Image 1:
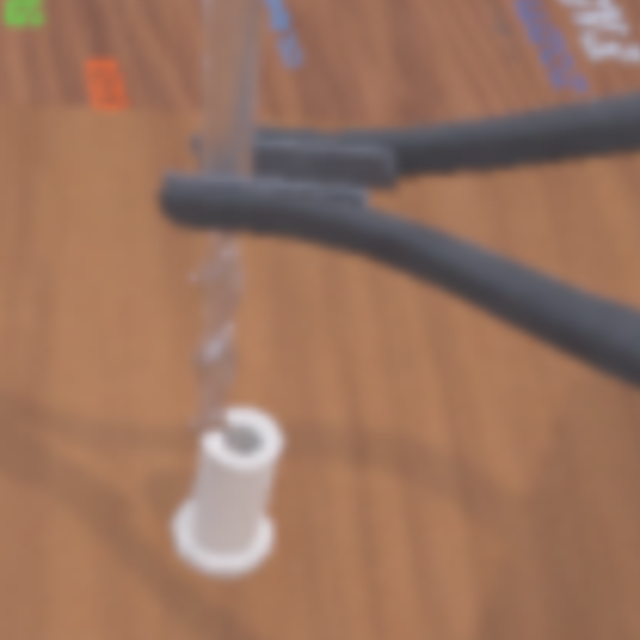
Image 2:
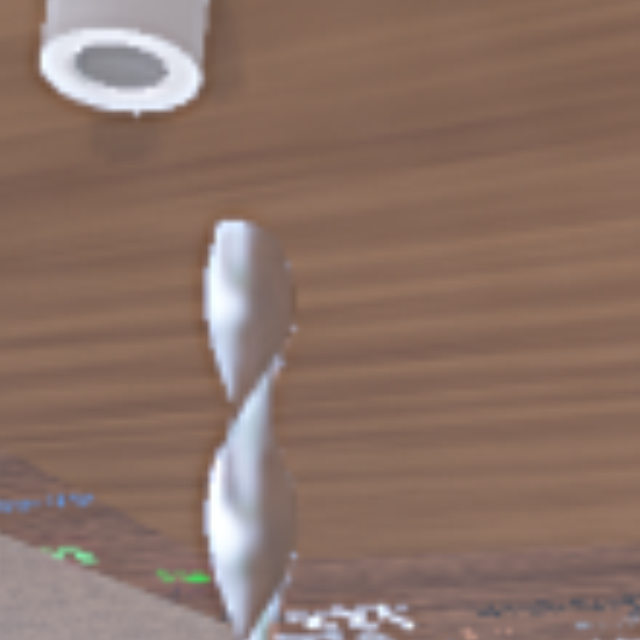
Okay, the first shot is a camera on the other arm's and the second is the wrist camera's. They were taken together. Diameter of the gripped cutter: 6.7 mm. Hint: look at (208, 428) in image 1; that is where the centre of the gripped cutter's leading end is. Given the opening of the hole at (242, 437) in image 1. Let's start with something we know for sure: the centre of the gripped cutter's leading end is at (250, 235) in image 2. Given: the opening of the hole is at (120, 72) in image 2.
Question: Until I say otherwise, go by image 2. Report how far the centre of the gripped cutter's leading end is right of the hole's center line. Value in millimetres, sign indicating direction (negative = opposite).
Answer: +10.7

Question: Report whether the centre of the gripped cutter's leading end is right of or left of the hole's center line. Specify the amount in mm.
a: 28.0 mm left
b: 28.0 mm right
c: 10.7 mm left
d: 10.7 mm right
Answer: d

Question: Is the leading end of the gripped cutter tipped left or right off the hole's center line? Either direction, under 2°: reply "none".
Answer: left

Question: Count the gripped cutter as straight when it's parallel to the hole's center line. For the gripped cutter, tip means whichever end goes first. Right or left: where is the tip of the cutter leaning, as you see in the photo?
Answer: left

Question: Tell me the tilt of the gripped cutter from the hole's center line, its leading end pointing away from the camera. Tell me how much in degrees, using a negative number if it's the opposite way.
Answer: -2
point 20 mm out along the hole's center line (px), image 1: (260, 348)
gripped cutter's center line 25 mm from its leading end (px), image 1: (216, 316)
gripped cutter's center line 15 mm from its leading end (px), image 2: (252, 431)
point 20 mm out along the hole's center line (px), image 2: (92, 326)
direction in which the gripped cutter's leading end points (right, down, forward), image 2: [-0.01, -0.98, 0.20]
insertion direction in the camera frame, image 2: [0.08, -0.97, 0.24]
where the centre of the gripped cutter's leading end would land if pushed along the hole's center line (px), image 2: (262, 101)
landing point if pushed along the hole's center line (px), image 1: (199, 475)
